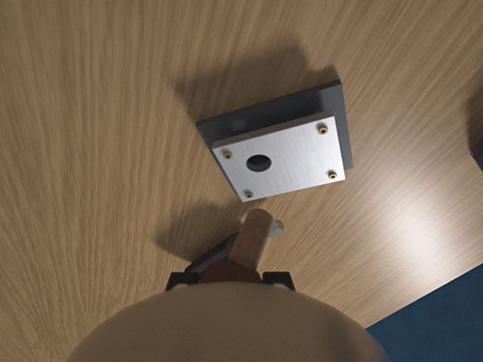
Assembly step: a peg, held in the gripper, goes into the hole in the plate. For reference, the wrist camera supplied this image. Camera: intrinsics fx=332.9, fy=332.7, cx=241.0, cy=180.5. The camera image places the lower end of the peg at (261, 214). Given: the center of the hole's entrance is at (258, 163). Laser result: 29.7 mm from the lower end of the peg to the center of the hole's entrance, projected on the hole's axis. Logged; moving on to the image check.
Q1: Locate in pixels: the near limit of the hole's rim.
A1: (258, 154)
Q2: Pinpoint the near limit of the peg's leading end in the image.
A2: (261, 208)
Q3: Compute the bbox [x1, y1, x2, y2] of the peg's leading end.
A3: [252, 208, 271, 221]
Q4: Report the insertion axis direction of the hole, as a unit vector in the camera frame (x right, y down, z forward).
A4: [-0.02, -0.76, 0.65]
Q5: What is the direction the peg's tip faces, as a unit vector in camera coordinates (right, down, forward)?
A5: [0.34, -0.70, 0.62]
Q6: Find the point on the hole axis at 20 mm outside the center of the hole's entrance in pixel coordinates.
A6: (260, 196)
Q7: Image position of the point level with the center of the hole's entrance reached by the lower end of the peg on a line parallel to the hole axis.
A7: (258, 163)
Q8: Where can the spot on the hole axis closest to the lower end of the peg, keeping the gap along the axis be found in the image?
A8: (262, 214)
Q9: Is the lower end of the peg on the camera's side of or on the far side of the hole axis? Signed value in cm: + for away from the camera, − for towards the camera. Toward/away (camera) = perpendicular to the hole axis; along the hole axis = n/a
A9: 0.00
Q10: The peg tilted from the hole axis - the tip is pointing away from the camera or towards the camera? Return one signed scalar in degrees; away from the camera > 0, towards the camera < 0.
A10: +2
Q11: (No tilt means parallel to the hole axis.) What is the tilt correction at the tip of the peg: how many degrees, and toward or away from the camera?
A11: 2° toward the camera
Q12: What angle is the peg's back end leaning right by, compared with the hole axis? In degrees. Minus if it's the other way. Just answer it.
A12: -21
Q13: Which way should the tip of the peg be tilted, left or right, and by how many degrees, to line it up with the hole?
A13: Left, 21 degrees
